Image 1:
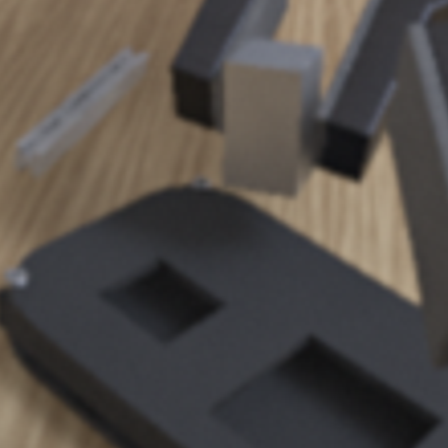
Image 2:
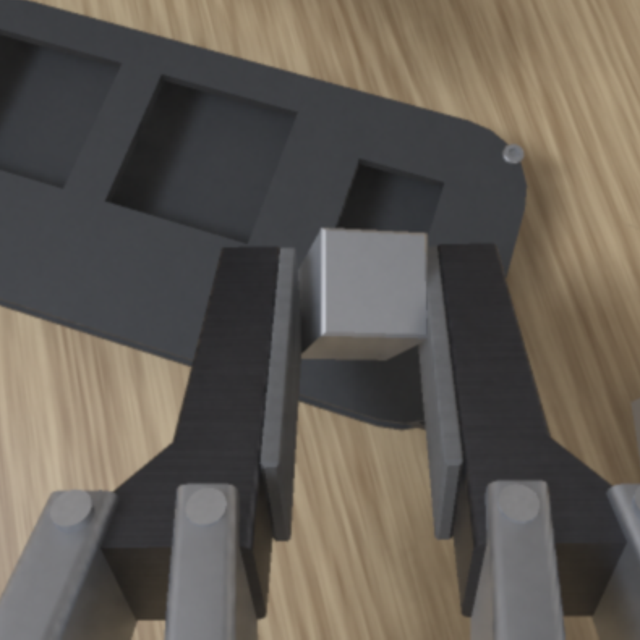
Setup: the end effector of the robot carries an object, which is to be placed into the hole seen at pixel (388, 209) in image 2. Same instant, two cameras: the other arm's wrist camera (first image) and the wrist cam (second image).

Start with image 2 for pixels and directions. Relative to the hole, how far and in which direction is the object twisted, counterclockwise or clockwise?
It's twisted 18.2° counterclockwise.
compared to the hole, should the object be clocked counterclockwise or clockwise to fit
clockwise
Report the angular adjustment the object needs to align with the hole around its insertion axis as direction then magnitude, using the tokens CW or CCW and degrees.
CW 18.2
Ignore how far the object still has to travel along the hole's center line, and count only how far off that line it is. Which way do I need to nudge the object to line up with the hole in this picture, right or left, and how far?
Right, 8.8 mm
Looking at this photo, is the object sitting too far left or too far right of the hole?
It's sitting too far left.
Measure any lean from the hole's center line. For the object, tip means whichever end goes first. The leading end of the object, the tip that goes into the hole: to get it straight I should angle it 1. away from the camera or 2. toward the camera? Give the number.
2
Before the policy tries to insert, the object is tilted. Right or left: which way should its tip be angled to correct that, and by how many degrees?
Right, 11.9 degrees
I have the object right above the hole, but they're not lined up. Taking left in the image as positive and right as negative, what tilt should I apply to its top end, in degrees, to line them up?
11.9°
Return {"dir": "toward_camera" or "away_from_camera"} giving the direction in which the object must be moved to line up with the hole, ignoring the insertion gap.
{"dir": "away_from_camera"}
